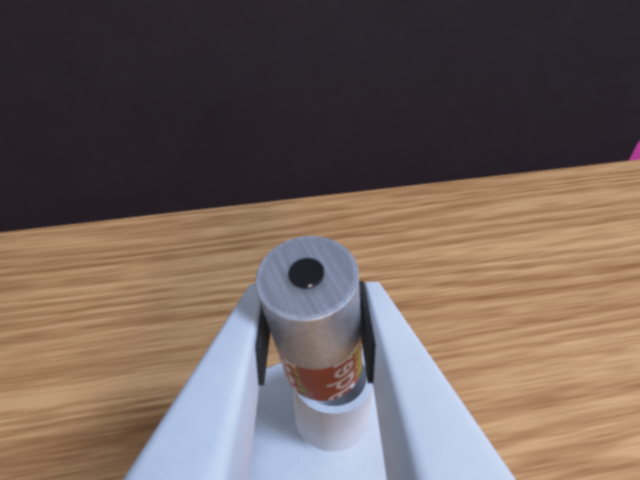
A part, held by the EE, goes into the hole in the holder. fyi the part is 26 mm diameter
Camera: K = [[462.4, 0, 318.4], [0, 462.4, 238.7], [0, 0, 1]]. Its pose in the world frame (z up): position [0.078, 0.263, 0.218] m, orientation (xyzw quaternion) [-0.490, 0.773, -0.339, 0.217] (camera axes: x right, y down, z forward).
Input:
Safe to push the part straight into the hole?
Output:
Not yet. Swing the part's back end 5 degrees to the right and 7 degrees further from the camera, pivoting on its tip. Move the part 0.36 cm to the right and 1.39 cm further from the camera. Then slide it straight in.

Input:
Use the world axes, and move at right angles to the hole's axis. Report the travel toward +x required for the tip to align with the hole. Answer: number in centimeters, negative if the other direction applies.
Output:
1.08

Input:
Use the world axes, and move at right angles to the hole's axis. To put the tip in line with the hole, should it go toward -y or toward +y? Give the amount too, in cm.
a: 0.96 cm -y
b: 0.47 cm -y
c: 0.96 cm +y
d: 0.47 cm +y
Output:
a

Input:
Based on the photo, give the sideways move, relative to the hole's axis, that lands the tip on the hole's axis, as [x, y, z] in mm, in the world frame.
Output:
[10.8, -9.6, 0.0]

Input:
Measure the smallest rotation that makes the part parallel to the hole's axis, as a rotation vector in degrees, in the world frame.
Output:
[8, 4, 0]

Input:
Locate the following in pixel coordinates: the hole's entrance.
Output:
x=333, y=374

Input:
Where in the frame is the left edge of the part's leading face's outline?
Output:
x=284, y=363

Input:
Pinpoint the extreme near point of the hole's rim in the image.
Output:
x=332, y=406

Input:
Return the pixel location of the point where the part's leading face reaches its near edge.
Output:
x=322, y=401

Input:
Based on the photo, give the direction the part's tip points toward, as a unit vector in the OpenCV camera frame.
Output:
[0.09, 0.64, 0.76]

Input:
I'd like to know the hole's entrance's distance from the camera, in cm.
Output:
19.2 cm

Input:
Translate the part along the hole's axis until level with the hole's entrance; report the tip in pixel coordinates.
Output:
x=322, y=407

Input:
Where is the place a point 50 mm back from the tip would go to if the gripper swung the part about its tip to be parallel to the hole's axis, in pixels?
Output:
x=323, y=255

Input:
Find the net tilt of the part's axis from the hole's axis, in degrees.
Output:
9 degrees
